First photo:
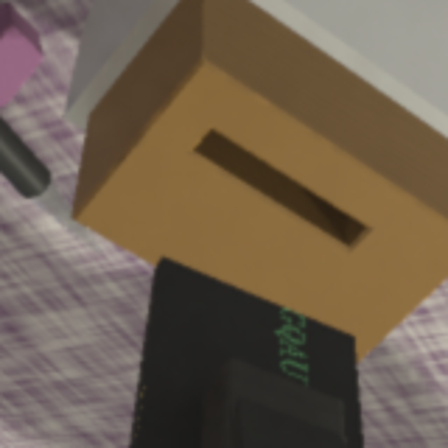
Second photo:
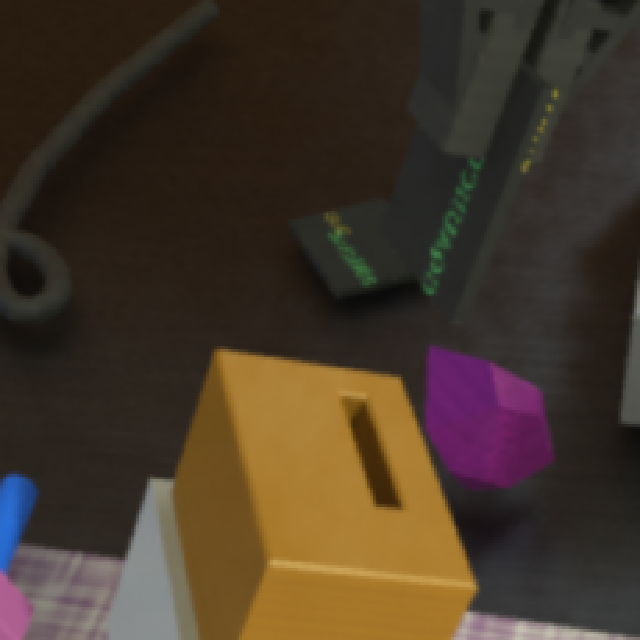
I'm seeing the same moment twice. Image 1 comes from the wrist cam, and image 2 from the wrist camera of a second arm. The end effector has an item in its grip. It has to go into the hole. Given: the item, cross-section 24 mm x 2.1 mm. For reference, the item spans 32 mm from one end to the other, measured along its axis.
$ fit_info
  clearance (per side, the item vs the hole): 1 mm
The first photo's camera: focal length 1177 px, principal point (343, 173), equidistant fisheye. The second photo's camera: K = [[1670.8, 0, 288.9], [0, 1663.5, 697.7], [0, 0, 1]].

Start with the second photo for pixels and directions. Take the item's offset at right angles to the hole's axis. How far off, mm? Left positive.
2.6 mm
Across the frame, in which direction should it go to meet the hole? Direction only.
right
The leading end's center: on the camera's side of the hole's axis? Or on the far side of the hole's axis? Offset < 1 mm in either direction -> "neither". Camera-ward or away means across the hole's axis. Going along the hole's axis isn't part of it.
far side
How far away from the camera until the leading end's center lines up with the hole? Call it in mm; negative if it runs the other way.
-4.1
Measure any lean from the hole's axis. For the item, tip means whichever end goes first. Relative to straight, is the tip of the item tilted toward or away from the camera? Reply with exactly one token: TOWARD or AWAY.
TOWARD
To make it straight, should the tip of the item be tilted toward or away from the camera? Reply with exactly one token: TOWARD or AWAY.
AWAY
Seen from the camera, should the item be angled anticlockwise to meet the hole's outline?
No
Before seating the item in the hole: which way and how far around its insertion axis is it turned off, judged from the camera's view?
counterclockwise 10°
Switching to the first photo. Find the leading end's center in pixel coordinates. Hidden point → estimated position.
(256, 302)
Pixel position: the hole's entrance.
(282, 192)
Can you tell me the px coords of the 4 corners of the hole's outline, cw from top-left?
(211, 130), (368, 229), (348, 249), (192, 152)
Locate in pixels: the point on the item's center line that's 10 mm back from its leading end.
(255, 360)
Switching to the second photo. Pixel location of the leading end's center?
(420, 277)
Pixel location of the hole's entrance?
(371, 448)
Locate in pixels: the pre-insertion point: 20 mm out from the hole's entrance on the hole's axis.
(418, 331)
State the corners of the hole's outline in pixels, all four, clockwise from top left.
(340, 392), (366, 396), (403, 507), (376, 504)
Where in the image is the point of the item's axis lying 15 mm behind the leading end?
(458, 174)
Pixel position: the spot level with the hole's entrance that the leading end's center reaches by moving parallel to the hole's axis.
(360, 427)
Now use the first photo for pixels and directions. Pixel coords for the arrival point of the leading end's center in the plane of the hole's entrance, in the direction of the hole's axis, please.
(250, 176)
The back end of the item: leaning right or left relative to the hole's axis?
left
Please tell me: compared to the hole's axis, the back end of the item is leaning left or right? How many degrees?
left, 3 degrees
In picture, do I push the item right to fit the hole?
Yes
